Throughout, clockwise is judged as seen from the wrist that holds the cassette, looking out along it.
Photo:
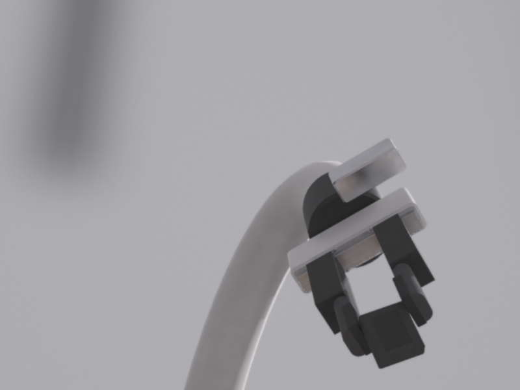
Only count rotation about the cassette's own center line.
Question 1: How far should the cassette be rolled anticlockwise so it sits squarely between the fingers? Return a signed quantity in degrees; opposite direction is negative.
-17.7
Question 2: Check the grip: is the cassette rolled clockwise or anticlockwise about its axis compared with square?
Anticlockwise
